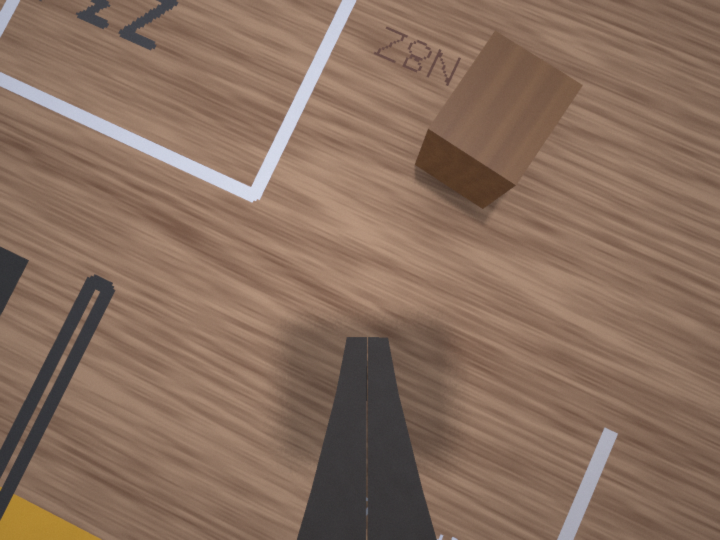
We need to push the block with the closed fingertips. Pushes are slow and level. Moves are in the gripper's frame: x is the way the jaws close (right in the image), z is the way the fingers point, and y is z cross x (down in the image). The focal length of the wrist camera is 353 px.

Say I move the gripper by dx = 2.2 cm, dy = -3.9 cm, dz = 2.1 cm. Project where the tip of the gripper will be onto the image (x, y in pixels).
(465, 163)

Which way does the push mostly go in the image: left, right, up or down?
up

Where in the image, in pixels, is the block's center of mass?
(488, 129)

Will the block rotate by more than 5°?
No

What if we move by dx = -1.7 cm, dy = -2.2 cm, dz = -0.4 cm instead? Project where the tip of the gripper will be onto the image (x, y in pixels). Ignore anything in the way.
(275, 281)
